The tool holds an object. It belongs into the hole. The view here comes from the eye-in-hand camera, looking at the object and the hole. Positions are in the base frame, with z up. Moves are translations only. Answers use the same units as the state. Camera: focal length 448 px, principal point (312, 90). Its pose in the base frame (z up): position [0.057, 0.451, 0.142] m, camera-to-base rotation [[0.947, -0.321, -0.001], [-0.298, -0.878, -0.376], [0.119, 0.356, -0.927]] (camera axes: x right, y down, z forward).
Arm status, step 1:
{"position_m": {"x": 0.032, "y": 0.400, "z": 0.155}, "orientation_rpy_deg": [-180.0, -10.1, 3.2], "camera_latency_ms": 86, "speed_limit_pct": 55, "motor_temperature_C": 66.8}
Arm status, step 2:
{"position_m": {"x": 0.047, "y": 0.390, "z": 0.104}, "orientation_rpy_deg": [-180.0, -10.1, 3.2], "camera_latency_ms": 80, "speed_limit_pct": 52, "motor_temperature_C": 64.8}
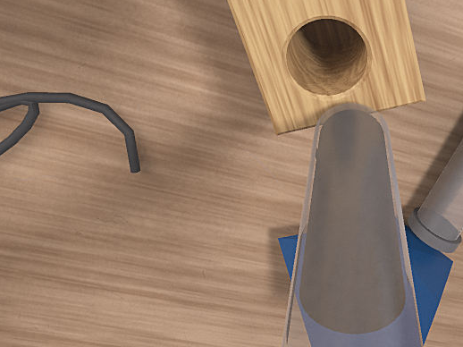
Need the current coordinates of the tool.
{"x": 0.047, "y": 0.390, "z": 0.104}
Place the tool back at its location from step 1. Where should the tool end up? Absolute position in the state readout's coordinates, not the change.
{"x": 0.032, "y": 0.400, "z": 0.155}
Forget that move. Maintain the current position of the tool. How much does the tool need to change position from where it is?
{"x": 0.000, "y": 0.000, "z": 0.000}
